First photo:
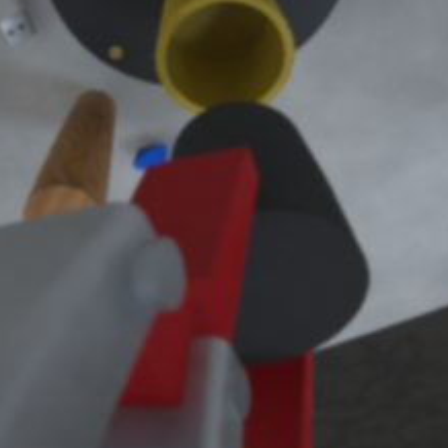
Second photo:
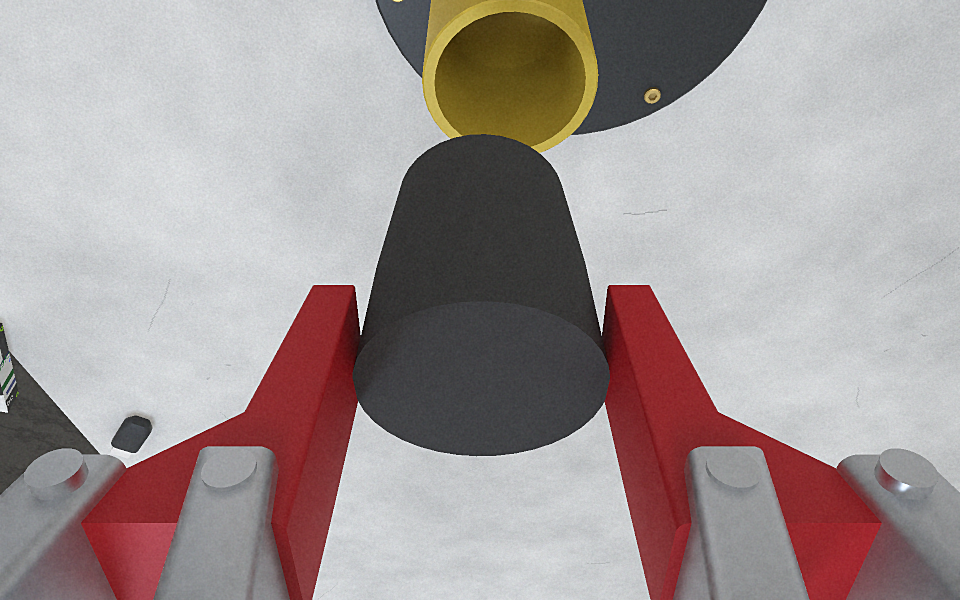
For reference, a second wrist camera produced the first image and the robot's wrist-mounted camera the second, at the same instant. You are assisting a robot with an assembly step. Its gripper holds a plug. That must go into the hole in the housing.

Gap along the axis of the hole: 42.9 mm

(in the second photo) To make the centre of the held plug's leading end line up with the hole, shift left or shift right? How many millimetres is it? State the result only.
6.1 mm right

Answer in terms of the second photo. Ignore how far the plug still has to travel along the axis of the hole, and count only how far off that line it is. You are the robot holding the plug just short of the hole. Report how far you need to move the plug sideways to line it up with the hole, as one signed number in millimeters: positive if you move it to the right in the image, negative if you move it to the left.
+6.1 mm
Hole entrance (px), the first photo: (225, 58)
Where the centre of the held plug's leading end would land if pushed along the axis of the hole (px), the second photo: (481, 78)
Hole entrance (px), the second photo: (509, 86)

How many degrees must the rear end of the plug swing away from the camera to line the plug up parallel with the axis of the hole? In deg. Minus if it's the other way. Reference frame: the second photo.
0.0
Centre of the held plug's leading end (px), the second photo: (481, 204)
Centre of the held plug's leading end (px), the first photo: (238, 161)
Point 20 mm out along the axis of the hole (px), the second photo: (512, 138)
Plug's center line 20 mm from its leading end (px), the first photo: (248, 222)
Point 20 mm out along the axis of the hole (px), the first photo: (230, 88)
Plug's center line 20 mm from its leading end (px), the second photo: (481, 288)

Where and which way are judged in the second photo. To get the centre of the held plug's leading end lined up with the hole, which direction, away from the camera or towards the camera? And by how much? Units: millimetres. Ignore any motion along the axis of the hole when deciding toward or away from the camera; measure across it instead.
2.1 mm away

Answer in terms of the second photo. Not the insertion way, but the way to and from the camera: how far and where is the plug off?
2.1 mm too close to the camera
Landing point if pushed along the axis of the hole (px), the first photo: (225, 79)
